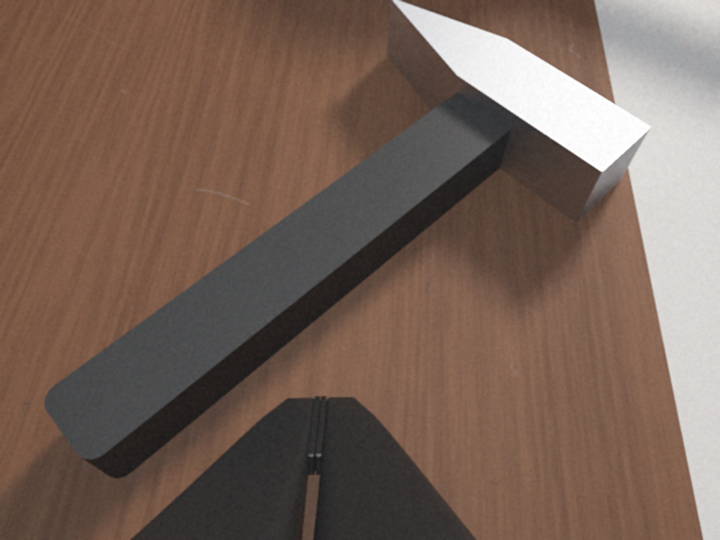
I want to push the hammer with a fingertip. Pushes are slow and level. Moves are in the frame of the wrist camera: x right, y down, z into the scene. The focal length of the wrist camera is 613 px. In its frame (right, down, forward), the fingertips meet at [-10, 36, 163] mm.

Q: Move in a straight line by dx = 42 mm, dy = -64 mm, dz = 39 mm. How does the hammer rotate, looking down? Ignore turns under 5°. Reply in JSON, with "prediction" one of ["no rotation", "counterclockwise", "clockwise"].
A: {"prediction": "clockwise"}

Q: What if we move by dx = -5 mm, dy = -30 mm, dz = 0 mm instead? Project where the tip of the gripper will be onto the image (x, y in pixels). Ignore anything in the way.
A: [302, 289]

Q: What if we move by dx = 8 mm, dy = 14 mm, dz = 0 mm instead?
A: [349, 456]
